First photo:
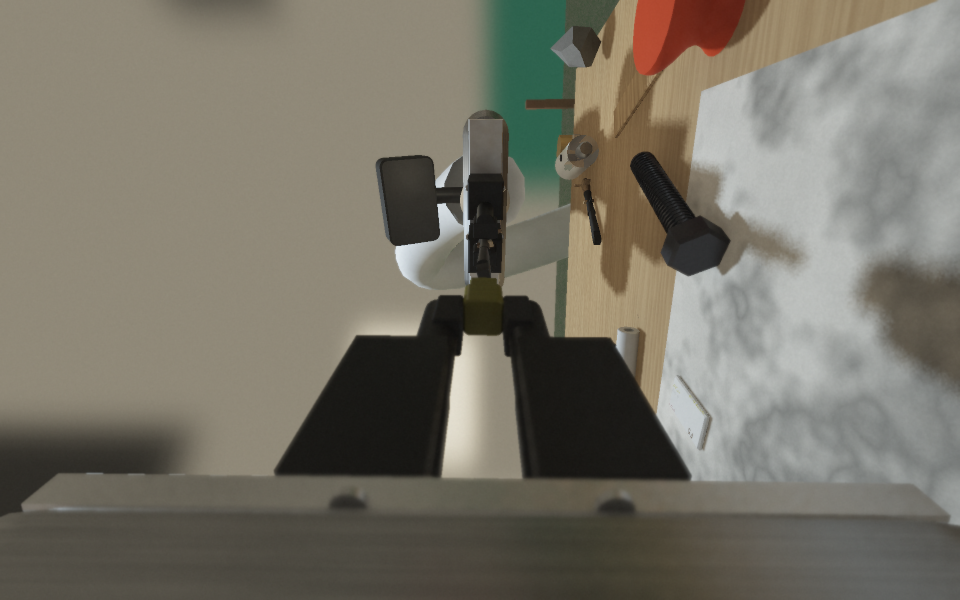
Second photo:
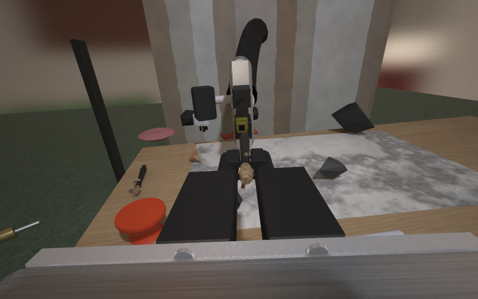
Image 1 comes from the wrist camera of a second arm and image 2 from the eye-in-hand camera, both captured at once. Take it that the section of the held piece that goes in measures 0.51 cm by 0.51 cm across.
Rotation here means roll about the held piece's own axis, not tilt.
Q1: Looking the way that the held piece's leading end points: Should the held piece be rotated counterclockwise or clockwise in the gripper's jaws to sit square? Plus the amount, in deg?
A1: 14.6 degrees counterclockwise
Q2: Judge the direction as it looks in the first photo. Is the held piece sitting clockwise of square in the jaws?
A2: no
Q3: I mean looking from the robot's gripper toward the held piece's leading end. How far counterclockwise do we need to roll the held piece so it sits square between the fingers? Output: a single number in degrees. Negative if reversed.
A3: 14.6
